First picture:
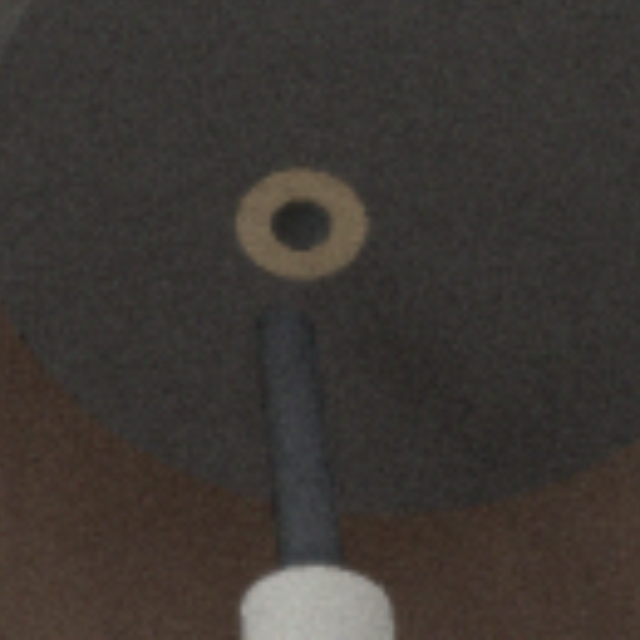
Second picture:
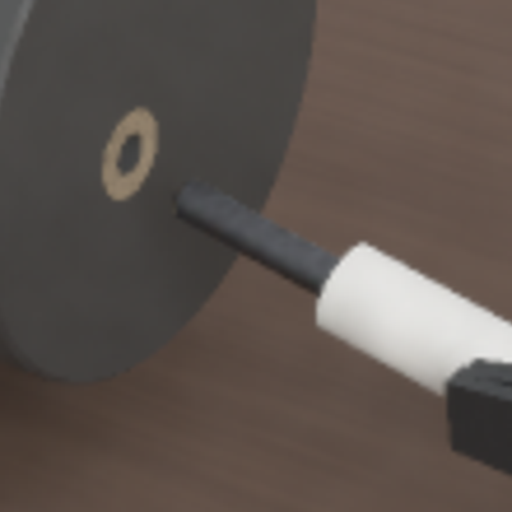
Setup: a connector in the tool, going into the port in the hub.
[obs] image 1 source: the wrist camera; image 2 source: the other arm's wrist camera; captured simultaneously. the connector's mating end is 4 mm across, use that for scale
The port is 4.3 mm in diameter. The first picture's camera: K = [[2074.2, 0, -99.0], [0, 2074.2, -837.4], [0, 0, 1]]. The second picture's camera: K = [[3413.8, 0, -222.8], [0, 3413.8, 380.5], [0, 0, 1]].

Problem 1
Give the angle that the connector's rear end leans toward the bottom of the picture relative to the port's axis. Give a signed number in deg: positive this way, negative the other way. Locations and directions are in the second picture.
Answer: 10
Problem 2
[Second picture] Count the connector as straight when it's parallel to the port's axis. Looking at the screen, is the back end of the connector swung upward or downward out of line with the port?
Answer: downward
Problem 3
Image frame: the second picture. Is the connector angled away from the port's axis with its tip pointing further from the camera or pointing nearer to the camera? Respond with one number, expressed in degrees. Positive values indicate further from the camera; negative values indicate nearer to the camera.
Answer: -7
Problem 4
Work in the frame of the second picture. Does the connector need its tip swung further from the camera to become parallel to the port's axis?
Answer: Yes
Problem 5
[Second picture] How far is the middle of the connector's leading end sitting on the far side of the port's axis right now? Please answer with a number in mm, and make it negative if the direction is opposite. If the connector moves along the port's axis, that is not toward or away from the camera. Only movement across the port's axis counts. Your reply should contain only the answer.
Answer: -1.0
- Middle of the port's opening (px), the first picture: (301, 224)
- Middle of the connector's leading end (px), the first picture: (283, 318)
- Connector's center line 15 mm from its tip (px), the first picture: (309, 556)
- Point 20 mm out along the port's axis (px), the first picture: (342, 472)
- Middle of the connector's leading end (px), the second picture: (181, 195)
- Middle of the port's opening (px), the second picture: (129, 154)
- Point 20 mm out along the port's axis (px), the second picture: (310, 214)
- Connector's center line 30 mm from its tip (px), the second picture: (454, 348)
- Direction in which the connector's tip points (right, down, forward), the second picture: [-0.76, -0.48, 0.43]
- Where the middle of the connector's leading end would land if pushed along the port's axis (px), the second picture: (117, 173)
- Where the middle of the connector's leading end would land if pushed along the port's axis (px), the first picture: (271, 237)
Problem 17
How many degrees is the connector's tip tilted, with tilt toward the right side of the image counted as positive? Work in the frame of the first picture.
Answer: 2°
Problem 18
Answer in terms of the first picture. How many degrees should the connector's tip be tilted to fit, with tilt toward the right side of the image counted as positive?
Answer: -2°
